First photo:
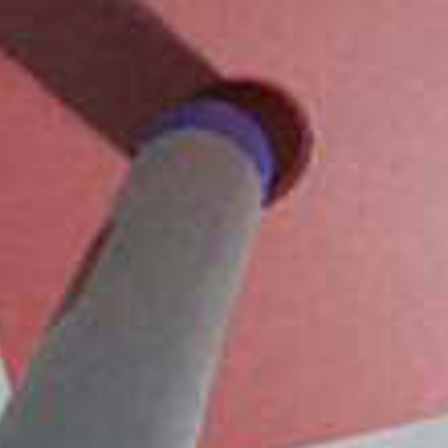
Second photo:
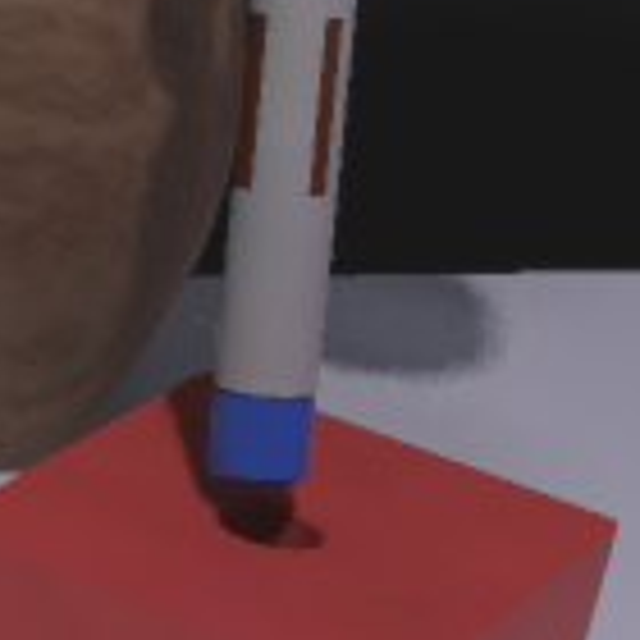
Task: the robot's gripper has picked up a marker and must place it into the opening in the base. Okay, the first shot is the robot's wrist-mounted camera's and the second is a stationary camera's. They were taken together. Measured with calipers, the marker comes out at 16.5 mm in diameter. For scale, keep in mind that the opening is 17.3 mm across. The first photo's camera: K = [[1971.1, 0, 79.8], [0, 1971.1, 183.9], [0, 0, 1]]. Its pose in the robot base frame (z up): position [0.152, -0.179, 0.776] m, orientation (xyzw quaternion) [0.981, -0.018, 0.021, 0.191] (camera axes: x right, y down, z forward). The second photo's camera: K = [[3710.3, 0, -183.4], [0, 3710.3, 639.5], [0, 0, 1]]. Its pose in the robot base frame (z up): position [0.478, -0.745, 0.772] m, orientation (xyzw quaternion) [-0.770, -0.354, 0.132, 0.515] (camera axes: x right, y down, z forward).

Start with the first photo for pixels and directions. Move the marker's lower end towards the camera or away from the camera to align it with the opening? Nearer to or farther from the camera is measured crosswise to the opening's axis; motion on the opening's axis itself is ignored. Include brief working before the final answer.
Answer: The first photo: leading end at (205, 161), opening at (237, 144)
The second photo: leading end at (256, 476), opening at (270, 523)
Let g be the gap along the axis, d the offset away from the first photo's camera, and s the offset to the right in the first photo
s ≈ -4.5 mm
In the first photo it looks 0.7 mm out along the axis: 0.38 g + 0.93 d + 0.02 s = 0.7
In the second photo it looks 6.9 mm out along the axis: 0.92 g - 0.37 d - 0.1 s = 6.9
Solving: g = 6.3 mm, d = -1.7 mm
Answer: away

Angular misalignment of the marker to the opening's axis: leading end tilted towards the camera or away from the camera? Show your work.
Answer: Leading end at (205, 161)
50 mm back along its center line: (152, 296)
If it were straight, that would be at (258, 338)
The difference has a component of 65.6 px towards the camera
At about 8.75 px/mm, that's 65.6 / 8.75 = 7.5 mm
Its back end leans asin(7.5 / 50) = 9° that way, so its leading end points away from the camera
Answer: away

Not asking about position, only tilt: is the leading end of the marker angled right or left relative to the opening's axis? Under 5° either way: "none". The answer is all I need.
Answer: right

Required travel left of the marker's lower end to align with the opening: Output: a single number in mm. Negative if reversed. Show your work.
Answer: Leading end at (205, 161), opening at (237, 144)
Gap along the axis ≈ 6.2 mm
Pushed straight in, it lands at (200, 144)
Its miss has a component of 35.2 px left
Scale that way ≈ 7.75 px/mm
Offset = 35.2 / 7.75 = 4.5 mm
Answer: -4.5
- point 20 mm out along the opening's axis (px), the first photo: (258, 204)
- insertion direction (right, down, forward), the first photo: [-0.05, -0.37, 0.93]
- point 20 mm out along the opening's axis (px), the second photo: (297, 410)
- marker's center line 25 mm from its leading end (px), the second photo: (271, 323)
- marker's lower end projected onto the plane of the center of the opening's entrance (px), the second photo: (248, 511)

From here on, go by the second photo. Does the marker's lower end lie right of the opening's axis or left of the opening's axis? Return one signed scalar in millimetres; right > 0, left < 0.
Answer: -3.9
